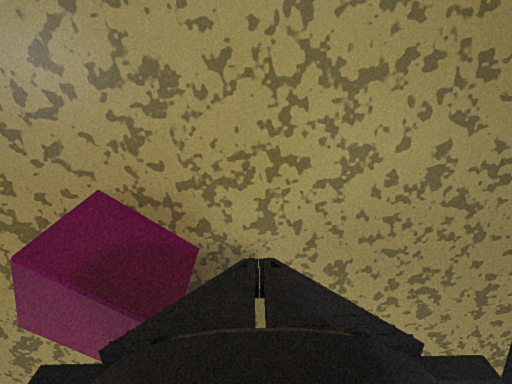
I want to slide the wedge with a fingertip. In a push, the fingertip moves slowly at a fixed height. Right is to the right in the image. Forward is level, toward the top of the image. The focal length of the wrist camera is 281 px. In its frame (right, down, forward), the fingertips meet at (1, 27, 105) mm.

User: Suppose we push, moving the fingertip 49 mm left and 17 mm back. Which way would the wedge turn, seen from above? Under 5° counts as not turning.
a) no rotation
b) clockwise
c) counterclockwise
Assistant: a
